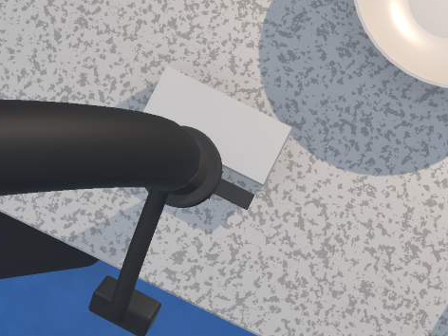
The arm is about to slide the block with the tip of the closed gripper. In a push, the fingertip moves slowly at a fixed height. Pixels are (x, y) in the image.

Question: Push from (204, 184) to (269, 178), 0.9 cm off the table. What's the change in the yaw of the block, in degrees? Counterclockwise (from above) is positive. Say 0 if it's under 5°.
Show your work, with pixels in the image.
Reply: In the image, it goes mostly right.
The center of mass is at (216, 127).
The push's line passes below the center of mass.
Pushing right, below the center of mass, turns it counterclockwise.
Answer: 10
